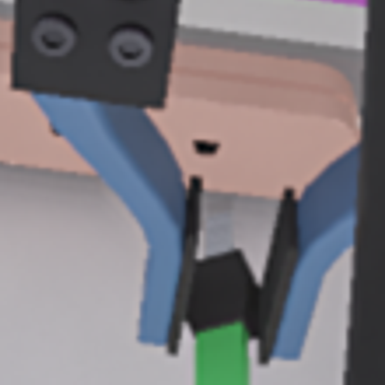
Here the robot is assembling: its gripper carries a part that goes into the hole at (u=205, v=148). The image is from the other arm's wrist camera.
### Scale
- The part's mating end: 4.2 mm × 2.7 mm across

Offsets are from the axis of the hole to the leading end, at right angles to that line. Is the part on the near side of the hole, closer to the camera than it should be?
Yes

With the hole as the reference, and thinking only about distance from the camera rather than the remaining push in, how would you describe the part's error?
Closer to the camera than the target

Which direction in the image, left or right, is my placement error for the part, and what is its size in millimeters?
Right, 3 mm

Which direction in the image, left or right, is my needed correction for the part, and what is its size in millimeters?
Left, 3 mm
